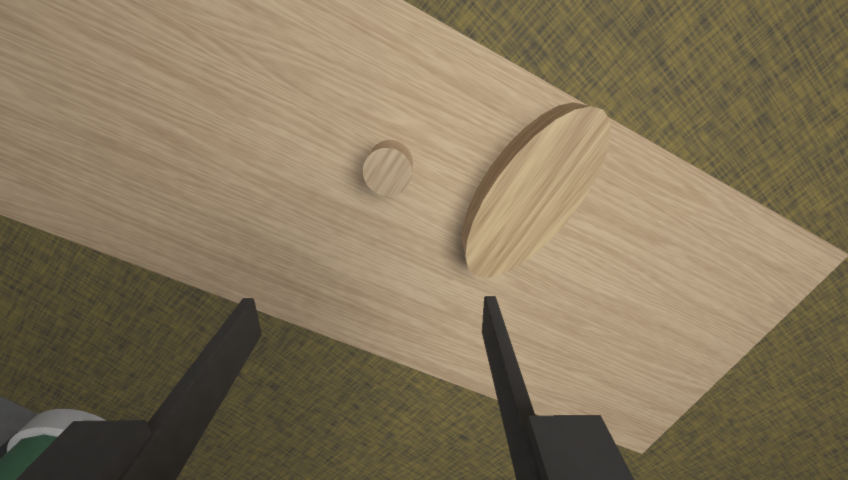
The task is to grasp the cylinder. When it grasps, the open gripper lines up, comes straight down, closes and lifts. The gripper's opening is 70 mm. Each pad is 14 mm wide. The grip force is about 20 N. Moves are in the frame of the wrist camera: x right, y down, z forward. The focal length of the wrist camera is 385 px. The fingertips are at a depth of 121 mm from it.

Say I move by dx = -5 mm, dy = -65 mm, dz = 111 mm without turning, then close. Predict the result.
It's held firmly, and lifts cleanly.

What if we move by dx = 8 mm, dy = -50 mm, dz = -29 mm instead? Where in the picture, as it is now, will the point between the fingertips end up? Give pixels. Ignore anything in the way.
(389, 128)

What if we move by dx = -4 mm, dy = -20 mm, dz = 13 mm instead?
(365, 251)

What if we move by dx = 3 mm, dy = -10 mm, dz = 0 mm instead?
(381, 281)

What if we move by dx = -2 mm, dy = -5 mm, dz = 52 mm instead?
(382, 279)
